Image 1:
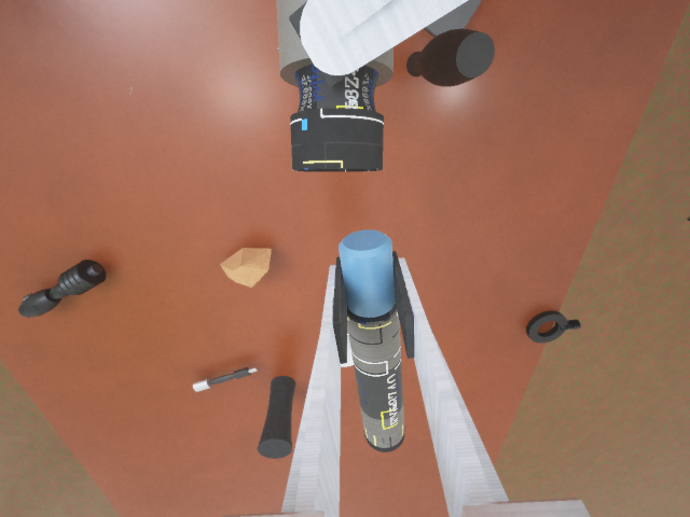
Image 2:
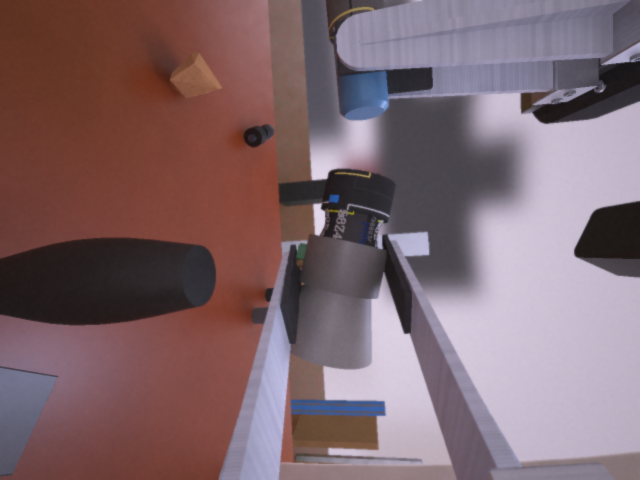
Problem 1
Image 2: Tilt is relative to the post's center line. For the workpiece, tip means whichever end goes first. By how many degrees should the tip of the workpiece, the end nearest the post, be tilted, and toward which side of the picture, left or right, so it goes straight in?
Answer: 17° to the left
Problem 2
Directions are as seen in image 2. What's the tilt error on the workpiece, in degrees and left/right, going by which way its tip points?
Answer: 17° right
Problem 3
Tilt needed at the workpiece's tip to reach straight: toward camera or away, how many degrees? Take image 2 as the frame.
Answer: Toward, 8°
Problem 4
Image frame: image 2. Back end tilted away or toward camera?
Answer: toward
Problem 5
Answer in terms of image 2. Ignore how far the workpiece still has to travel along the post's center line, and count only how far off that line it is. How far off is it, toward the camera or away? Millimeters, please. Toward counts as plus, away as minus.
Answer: -6.3 mm
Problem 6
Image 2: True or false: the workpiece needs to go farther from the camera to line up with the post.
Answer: False
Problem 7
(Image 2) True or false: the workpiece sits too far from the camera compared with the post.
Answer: True
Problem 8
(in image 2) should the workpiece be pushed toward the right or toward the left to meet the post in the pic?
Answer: toward the right
